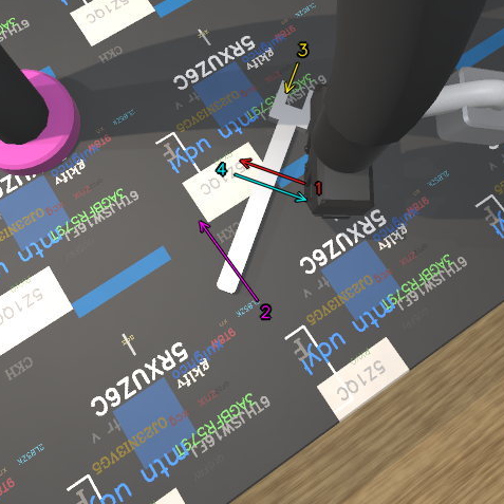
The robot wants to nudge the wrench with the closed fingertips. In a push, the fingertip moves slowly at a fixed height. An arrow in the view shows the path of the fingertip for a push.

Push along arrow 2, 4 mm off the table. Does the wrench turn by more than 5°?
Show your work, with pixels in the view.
The push goes from (257, 300) to (200, 222).
In the view, it goes mostly up.
The center of mass is at (267, 175).
The push's line passes left of the center of mass.
Pushing up, left of the center of mass, turns it clockwise.
Answer: Yes.
